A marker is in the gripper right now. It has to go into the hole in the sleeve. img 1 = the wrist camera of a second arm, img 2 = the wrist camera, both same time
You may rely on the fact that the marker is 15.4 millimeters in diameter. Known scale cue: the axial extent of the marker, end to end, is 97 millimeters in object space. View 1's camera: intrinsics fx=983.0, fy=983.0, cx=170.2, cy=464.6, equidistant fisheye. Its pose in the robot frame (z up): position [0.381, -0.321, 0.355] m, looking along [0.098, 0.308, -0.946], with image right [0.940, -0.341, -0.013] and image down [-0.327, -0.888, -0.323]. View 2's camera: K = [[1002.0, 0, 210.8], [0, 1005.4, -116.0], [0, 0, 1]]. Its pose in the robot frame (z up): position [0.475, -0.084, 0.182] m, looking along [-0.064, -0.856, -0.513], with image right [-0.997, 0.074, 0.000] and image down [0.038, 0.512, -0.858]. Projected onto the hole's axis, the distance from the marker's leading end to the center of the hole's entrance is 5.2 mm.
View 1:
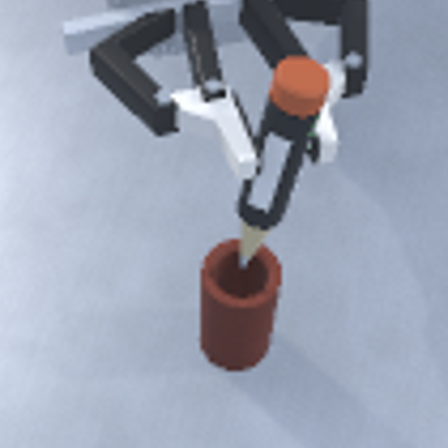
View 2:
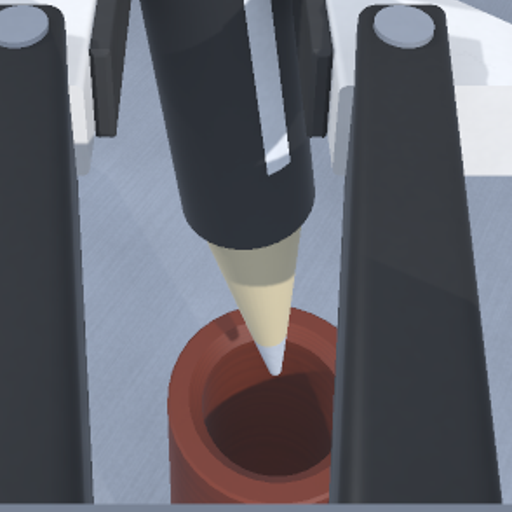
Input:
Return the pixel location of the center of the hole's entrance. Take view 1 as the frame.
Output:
(241, 271)

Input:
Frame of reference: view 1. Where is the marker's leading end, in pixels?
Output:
(242, 265)

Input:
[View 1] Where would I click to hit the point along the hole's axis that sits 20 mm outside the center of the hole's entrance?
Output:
(244, 242)

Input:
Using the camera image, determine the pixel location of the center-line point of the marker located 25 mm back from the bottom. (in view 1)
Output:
(255, 224)

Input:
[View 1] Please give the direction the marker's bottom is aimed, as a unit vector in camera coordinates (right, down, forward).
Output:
[-0.11, 0.35, 0.93]

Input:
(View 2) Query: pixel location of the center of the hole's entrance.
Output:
(273, 395)

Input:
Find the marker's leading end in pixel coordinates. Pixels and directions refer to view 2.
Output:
(275, 369)

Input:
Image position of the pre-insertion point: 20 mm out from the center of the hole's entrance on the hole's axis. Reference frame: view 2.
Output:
(278, 299)

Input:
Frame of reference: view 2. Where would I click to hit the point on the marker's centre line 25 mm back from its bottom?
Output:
(255, 242)

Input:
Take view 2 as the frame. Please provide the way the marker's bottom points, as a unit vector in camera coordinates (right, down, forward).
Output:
[0.13, 0.85, 0.51]

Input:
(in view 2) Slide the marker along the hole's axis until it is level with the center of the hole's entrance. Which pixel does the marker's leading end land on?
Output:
(274, 393)

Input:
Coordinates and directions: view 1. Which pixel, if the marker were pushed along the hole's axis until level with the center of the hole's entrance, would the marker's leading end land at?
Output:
(241, 272)

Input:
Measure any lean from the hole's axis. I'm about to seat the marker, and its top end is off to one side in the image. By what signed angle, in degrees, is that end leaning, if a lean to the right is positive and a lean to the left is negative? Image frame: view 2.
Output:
-7.2°

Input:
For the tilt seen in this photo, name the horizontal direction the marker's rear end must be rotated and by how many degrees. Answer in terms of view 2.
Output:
Right, 7.2°

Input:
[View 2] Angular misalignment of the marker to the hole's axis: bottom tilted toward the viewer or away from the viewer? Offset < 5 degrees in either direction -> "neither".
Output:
neither

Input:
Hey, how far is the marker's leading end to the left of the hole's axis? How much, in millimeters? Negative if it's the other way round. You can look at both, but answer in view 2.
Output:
0

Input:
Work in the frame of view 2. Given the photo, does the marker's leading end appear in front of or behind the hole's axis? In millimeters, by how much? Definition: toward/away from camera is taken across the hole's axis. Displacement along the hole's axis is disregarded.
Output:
0 mm

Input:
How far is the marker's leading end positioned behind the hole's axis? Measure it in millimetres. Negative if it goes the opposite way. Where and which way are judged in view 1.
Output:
0
